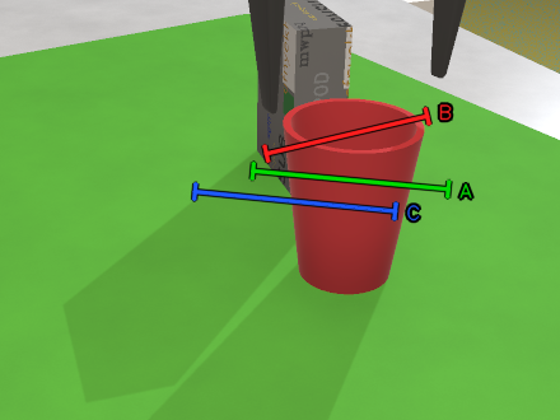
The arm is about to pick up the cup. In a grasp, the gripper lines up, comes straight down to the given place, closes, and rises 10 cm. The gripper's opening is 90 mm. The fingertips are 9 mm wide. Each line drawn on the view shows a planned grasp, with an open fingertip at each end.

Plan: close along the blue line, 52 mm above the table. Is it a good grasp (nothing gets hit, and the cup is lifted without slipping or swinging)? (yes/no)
no
